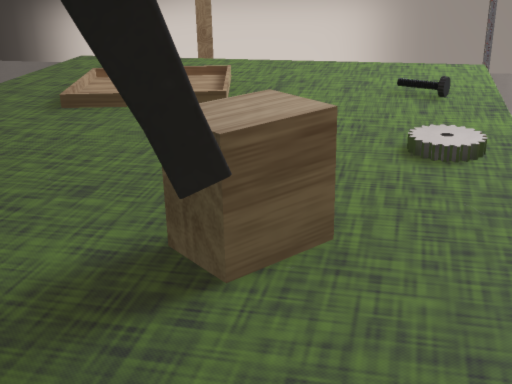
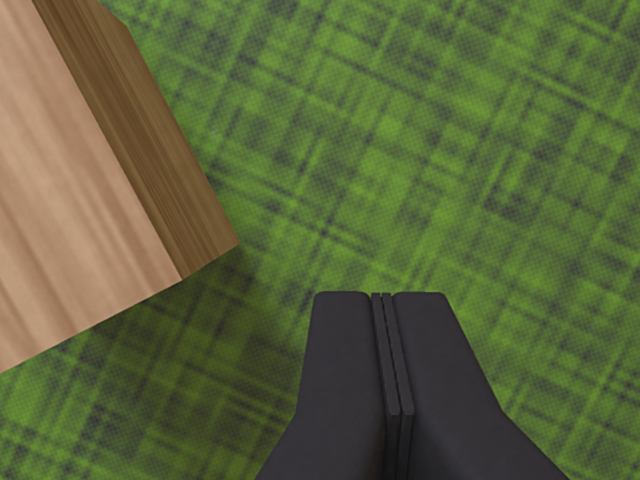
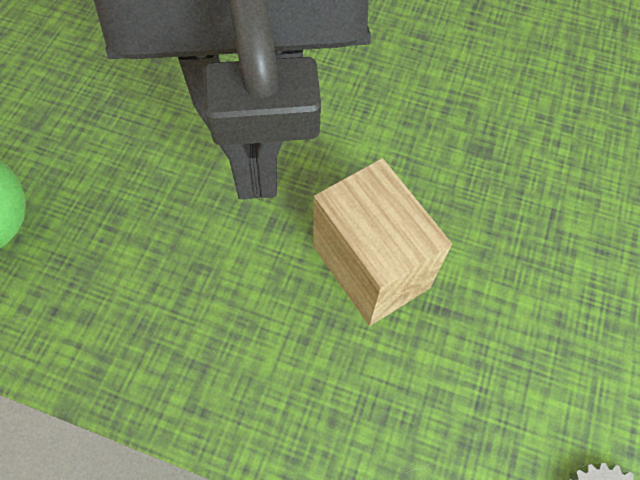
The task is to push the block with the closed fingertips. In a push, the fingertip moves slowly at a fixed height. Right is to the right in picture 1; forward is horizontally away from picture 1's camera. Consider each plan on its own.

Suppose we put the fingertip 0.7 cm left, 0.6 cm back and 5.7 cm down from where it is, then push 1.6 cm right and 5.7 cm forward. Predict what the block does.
It slides along with almost no turn.

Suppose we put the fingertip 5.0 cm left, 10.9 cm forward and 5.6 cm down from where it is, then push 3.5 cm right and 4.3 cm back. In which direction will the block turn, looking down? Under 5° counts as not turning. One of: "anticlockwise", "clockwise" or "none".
anticlockwise

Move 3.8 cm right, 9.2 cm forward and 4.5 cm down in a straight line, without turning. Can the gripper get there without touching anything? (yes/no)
no

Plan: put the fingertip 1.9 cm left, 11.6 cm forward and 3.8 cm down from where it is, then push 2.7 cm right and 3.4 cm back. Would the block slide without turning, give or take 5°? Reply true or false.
true
